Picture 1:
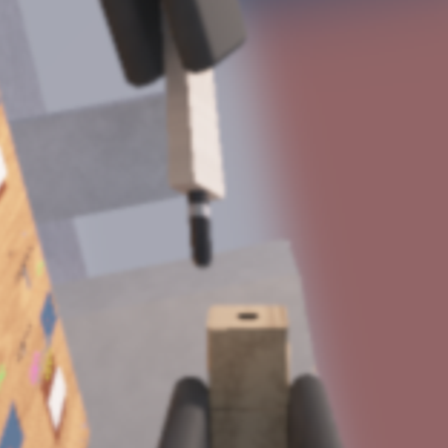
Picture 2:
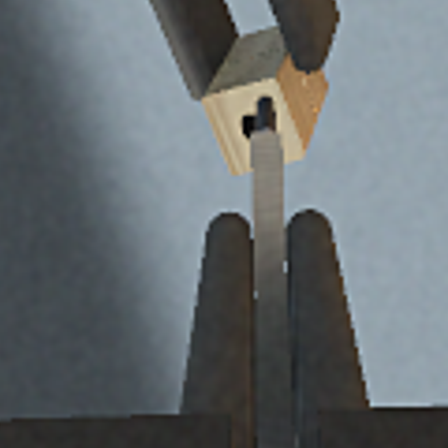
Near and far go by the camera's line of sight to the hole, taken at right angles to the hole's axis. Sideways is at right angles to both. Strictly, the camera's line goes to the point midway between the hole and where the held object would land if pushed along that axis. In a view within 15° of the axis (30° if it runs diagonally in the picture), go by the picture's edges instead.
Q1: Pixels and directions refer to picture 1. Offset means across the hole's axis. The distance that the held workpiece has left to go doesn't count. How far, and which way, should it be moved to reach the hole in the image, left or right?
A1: 6.3 mm right

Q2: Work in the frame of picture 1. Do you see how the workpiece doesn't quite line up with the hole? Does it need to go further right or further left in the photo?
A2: It needs to go further right.

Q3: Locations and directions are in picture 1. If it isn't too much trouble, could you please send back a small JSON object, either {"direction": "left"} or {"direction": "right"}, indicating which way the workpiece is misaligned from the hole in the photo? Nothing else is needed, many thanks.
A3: {"direction": "left"}

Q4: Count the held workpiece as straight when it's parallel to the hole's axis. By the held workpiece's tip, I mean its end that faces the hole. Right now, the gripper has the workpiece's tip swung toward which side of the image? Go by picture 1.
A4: Right

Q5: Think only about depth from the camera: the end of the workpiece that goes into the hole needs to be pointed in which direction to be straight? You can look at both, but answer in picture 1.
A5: Away from the camera

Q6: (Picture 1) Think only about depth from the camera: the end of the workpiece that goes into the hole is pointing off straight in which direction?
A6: Toward the camera

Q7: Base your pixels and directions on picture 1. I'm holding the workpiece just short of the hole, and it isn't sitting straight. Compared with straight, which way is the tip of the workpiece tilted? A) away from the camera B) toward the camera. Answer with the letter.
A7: B

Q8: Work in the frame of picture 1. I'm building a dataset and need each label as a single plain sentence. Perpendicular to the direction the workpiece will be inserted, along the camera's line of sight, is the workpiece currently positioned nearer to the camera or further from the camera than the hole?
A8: It is positioned nearer to the camera.

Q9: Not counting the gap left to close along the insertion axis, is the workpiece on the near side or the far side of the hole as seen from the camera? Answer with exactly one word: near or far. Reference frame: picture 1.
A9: near

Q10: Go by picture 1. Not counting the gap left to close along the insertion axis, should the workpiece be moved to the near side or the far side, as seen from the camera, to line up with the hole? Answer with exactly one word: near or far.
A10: far
